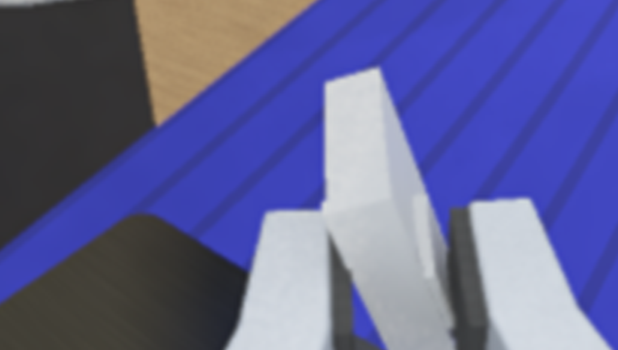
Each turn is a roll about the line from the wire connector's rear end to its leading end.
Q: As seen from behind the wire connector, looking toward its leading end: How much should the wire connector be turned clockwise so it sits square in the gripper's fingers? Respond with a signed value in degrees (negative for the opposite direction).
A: 17
